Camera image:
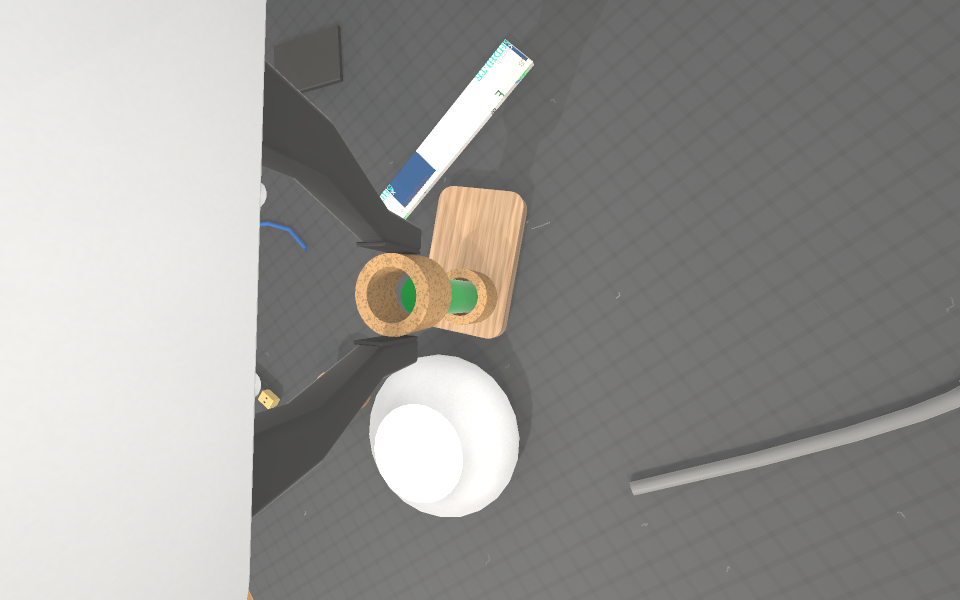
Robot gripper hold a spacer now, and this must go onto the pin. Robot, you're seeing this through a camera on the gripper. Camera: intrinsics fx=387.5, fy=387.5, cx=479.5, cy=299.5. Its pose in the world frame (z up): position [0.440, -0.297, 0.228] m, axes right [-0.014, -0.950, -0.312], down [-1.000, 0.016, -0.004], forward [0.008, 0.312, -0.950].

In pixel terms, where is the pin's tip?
[419, 295]
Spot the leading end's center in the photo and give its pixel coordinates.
[417, 292]
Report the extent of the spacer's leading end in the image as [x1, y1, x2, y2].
[385, 255, 451, 329]
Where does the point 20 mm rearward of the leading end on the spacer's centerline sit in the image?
[392, 295]
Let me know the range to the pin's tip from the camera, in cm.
16.6 cm
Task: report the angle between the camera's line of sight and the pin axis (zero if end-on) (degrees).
27 degrees
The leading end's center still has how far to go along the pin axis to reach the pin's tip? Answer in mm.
2.9 mm
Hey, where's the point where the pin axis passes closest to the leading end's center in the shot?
[416, 295]
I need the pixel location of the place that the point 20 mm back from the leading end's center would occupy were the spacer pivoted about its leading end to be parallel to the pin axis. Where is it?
[392, 291]
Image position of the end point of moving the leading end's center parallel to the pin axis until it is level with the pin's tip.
[421, 292]
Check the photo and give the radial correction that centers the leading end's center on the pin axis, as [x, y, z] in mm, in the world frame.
[-1.0, 0.9, 0.0]
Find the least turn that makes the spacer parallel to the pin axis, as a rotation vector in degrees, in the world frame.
[0, 4, 0]
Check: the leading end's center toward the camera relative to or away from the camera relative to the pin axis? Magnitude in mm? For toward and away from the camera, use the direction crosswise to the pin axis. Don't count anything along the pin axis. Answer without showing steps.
toward, 0.8 mm
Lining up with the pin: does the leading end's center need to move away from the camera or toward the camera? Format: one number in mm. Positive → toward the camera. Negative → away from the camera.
-0.8
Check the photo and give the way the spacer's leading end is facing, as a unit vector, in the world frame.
[0.06, 0.00, -1.00]
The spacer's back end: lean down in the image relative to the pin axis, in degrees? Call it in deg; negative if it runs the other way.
4
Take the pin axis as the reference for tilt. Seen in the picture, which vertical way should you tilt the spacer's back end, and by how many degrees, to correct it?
Up, 4°
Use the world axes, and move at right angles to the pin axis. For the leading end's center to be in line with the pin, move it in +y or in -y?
+y
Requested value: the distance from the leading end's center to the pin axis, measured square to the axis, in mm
1.3 mm
